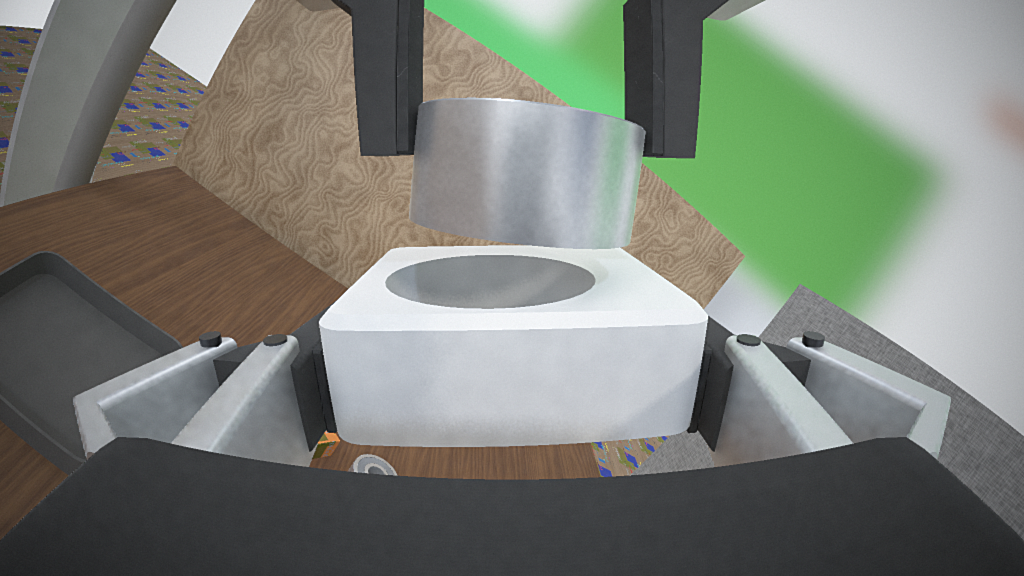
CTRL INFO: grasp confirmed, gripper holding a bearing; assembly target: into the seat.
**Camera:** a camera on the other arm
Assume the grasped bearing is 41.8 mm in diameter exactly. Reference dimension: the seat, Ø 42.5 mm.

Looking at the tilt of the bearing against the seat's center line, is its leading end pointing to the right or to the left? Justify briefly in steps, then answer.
Leading end at (520, 225)
20 mm back along its center line: (532, 120)
If it were straight, that would be at (520, 119)
The difference has a component of 11.8 px to the right
At about 5.4 px/mm, that's 11.8 / 5.4 = 2.2 mm
Its rear end leans asin(2.2 / 20) = 6° that way, so its leading end points to the left
Answer: left
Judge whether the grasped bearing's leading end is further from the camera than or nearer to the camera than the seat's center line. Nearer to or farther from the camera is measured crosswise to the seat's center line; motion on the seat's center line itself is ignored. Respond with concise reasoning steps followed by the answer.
Leading end at (520, 225), seat at (490, 275)
Gap along the axis ≈ 10.8 mm
Pushed straight in, it lands at (519, 280)
Its miss has a component of 4.9 px nearer to the camera
Scale that way ≈ 1.26 px/mm
Offset = 4.9 / 1.26 = 3.9 mm
Answer: nearer
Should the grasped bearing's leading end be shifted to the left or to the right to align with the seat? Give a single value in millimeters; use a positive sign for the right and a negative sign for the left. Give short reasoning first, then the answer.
Leading end at (520, 225), seat at (490, 275)
Gap along the axis ≈ 10.8 mm
Pushed straight in, it lands at (519, 280)
Its miss has a component of 29.5 px to the right
Scale that way ≈ 5.03 px/mm
Offset = 29.5 / 5.03 = 5.9 mm
Answer: -5.9
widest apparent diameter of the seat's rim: 210 px
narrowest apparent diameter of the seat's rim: 54 px
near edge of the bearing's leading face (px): (524, 244)
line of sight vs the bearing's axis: 82°
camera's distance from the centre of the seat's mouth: 9.2 cm
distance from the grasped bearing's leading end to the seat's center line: 7.0 mm
